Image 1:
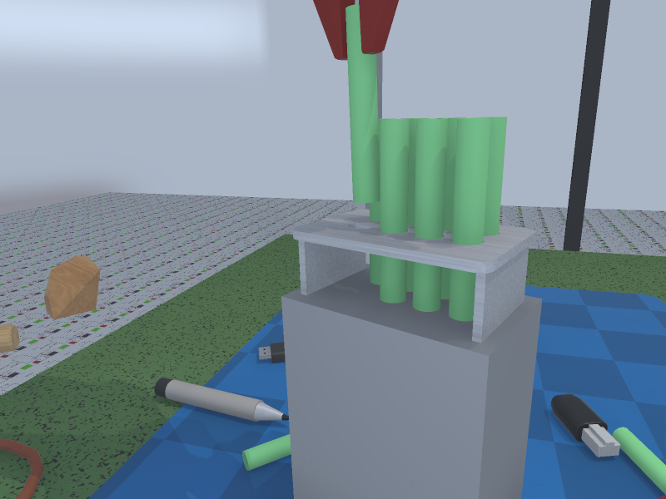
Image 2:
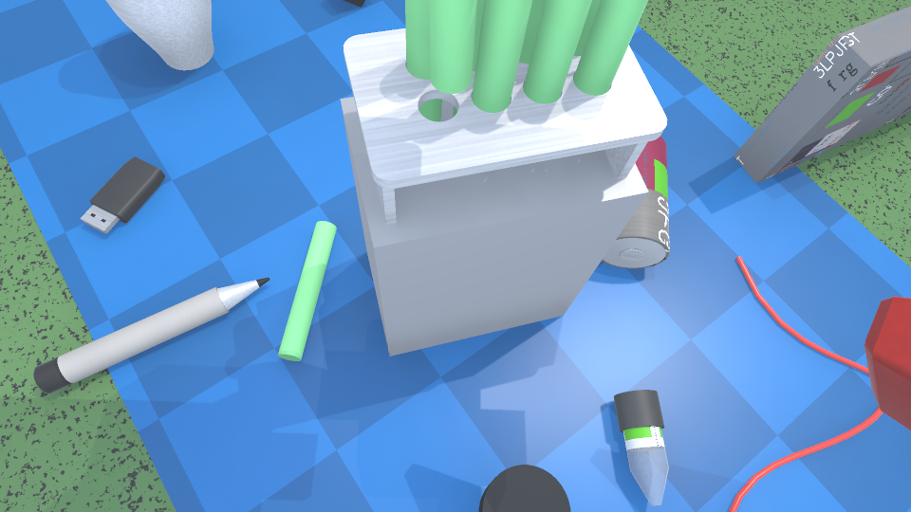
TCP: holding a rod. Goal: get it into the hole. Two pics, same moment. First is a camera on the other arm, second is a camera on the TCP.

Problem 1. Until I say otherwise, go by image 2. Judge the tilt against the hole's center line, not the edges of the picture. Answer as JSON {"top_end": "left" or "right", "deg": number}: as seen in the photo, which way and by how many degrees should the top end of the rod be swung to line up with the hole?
{"top_end": "right", "deg": 2}
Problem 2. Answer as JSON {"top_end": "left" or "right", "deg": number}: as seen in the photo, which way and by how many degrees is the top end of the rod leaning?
{"top_end": "left", "deg": 2}
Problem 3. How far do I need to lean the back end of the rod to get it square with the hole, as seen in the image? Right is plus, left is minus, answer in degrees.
2°
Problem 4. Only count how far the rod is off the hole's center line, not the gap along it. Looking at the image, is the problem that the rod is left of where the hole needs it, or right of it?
It's right of it.
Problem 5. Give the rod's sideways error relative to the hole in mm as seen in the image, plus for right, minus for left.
+2.7 mm
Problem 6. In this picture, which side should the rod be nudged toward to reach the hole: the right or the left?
It should be nudged toward the left.
